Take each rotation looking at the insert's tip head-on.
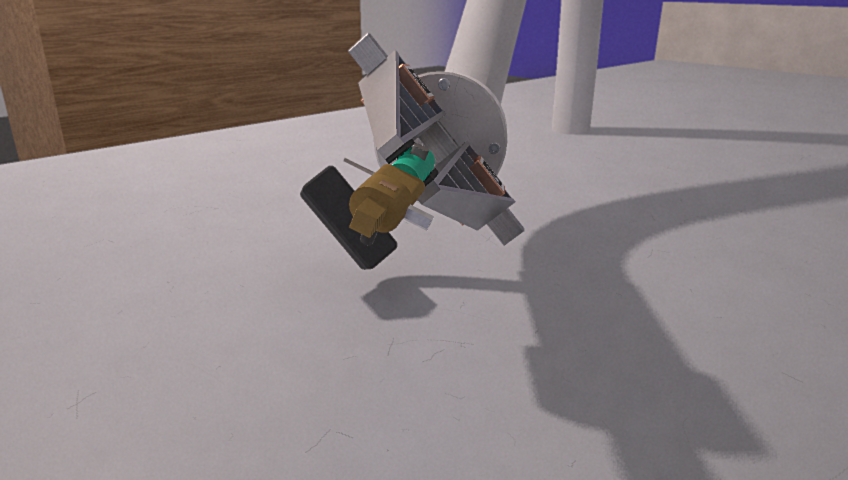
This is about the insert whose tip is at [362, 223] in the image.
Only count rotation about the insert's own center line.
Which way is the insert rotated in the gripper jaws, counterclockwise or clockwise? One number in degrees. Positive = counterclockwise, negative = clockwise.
25.7
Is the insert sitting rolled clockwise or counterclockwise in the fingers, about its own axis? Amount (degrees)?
counterclockwise, 25.7°
